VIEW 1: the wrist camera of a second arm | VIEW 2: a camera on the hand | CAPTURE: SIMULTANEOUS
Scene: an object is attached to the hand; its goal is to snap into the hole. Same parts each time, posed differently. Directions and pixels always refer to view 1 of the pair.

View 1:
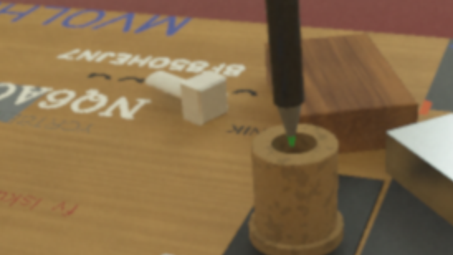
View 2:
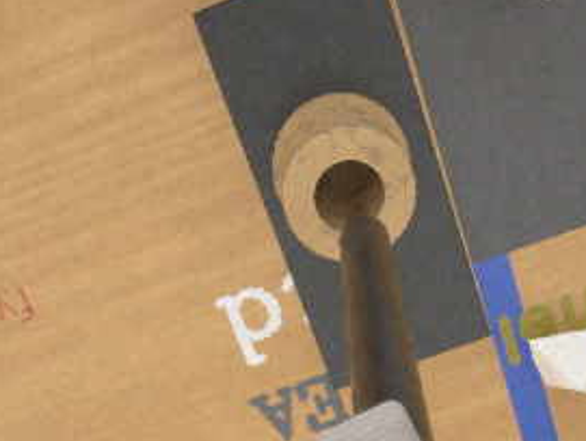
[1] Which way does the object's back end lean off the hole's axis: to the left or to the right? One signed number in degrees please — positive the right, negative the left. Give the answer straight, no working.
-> -2

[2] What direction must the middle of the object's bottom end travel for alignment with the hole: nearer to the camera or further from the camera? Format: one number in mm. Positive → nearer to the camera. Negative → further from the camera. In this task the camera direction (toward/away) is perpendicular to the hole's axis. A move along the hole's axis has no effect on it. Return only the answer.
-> -5.0
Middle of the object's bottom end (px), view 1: (292, 145)
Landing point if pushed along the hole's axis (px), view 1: (292, 150)
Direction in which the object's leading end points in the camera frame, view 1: [0.09, 0.85, 0.51]

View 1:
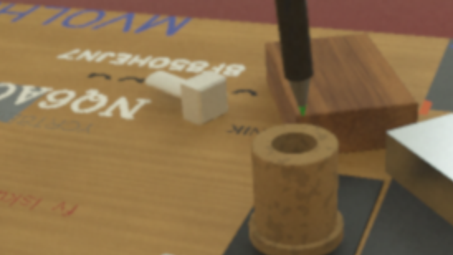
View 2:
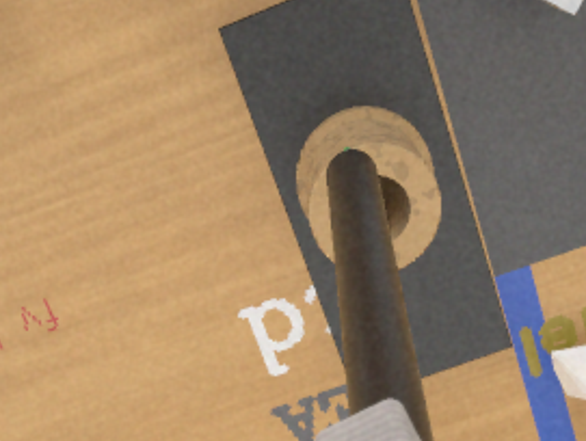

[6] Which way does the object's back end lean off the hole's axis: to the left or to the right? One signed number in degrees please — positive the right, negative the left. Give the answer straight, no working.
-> -5

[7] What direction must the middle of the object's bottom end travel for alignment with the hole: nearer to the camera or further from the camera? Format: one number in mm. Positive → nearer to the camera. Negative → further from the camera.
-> +13.9
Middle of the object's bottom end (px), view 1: (303, 114)
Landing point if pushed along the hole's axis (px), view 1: (303, 122)
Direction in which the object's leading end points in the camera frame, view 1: [0.13, 0.79, 0.60]

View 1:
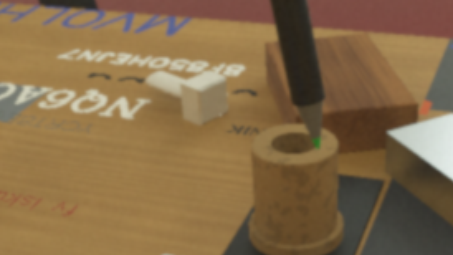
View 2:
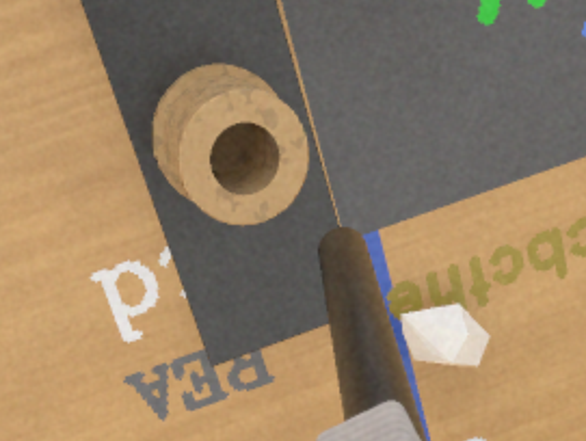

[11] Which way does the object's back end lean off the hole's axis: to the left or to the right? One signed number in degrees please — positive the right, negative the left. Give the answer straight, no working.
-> -10

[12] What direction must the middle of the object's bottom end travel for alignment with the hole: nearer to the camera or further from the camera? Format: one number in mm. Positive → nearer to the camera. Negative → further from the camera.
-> -21.1
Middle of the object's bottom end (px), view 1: (318, 148)
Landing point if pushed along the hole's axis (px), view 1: (318, 177)
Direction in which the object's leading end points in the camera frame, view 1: [0.22, 0.88, 0.43]

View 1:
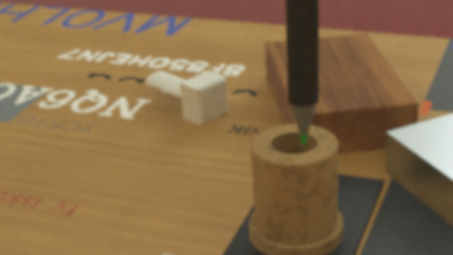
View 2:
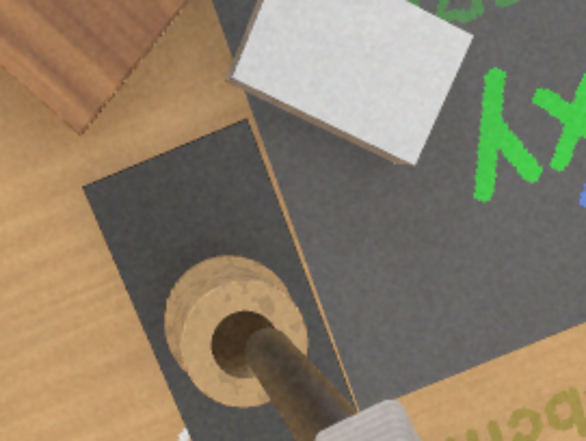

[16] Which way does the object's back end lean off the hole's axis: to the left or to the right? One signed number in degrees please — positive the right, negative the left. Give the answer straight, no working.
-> 0

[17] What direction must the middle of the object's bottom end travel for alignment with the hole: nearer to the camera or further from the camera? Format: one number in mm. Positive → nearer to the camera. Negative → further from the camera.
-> -1.0
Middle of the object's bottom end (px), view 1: (304, 143)
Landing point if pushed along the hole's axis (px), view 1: (304, 144)
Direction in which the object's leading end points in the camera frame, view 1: [0.05, 0.85, 0.52]

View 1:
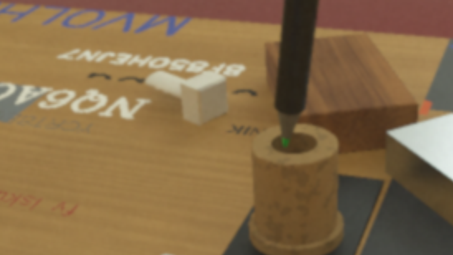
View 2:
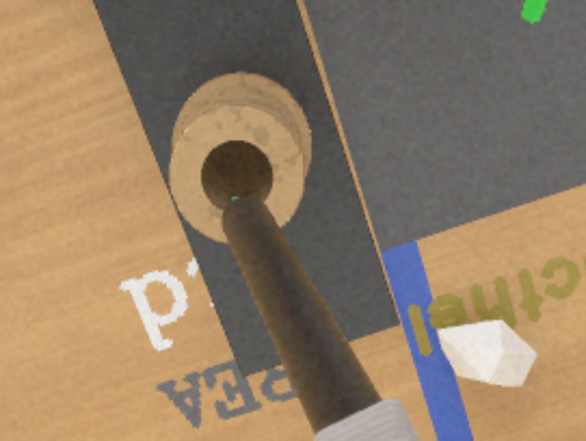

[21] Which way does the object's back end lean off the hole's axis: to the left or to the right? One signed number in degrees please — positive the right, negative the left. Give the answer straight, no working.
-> +6

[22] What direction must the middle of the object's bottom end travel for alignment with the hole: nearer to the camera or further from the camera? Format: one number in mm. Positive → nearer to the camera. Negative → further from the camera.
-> -3.0
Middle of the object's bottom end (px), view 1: (285, 146)
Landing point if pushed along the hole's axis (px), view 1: (285, 147)
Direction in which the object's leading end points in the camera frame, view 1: [-0.06, 0.76, 0.64]
